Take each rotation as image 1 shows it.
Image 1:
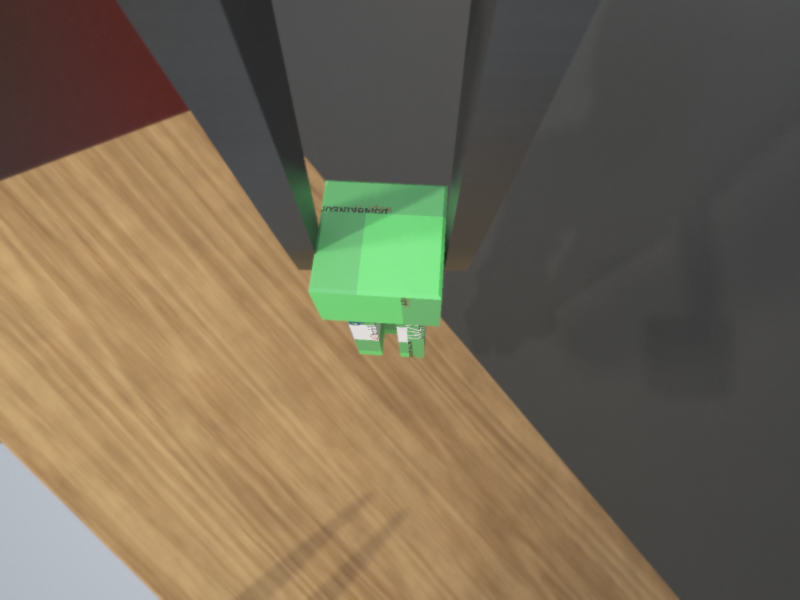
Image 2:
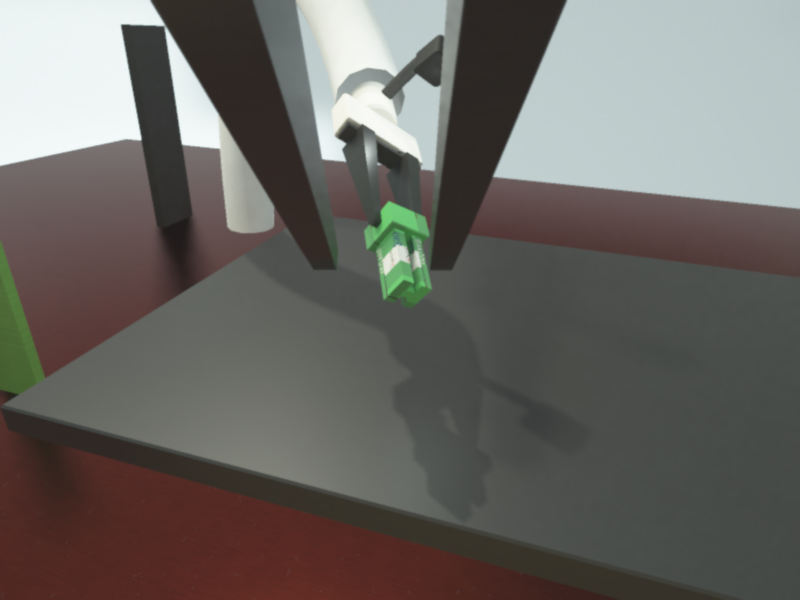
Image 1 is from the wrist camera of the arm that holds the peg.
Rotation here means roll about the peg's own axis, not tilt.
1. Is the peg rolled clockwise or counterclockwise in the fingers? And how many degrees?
clockwise, 4°
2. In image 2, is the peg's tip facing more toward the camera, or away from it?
toward
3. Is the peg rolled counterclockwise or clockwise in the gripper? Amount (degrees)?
clockwise, 4°
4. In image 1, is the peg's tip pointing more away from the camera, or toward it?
away
